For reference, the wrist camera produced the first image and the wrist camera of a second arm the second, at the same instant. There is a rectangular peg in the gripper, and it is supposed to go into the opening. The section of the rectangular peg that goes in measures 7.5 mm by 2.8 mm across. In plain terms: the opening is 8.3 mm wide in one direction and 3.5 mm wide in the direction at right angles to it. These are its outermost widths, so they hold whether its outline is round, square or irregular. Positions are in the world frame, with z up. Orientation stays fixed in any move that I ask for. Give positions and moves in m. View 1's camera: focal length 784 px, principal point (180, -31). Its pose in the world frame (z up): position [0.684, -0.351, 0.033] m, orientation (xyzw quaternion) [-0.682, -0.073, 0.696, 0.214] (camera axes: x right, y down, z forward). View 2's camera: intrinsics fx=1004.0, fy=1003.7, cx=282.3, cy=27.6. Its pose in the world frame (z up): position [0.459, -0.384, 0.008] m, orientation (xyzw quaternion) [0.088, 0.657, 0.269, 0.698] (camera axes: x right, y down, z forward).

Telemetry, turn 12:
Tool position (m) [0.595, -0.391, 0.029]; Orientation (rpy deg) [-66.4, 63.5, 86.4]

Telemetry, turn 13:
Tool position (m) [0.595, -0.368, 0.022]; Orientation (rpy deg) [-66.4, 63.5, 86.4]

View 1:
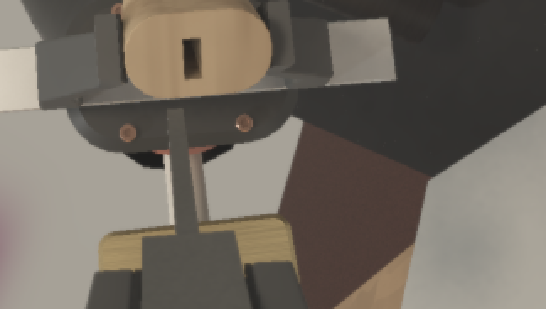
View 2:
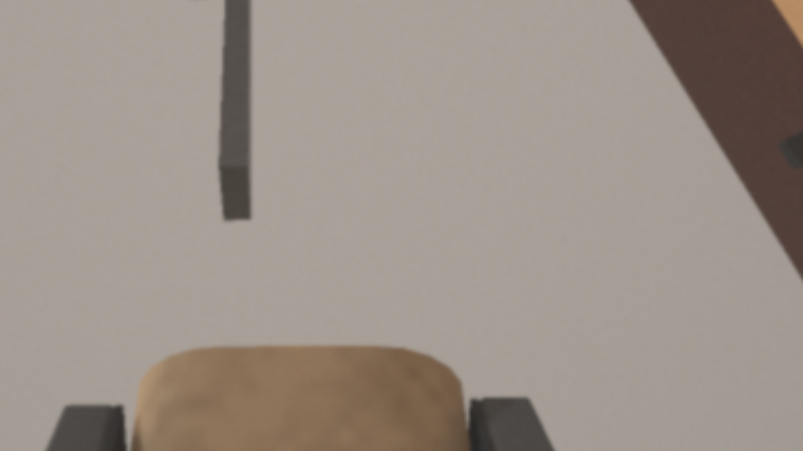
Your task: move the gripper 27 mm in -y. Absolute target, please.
[0.595, -0.395, 0.022]
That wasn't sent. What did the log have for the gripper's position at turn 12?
[0.595, -0.391, 0.029]
